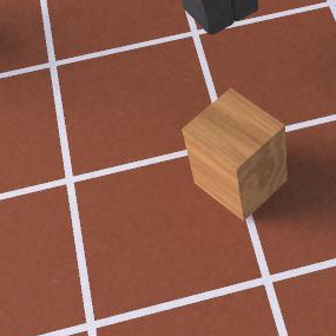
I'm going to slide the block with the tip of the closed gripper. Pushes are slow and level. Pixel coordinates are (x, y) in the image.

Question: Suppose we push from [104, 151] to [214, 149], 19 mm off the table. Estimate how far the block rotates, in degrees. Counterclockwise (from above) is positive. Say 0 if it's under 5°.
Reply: 0
